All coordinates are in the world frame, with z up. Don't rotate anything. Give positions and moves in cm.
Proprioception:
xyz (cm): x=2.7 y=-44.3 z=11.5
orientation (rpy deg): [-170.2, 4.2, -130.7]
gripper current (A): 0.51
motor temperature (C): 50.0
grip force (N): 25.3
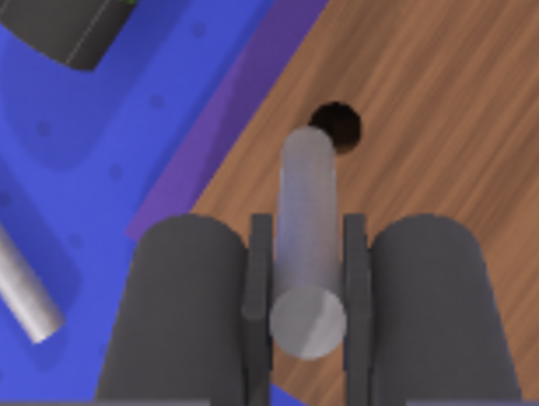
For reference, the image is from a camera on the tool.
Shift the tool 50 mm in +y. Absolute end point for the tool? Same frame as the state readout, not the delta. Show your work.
Now at x=2.7 y=-44.3 z=11.5
Move by x=0.0 y=5.0 z=0.0
x: 2.7 + 0.0 = 2.7
y: -44.3 + 5.0 = -39.3
z: 11.5 + 0.0 = 11.5
Final answer: x=2.7 y=-39.3 z=11.5
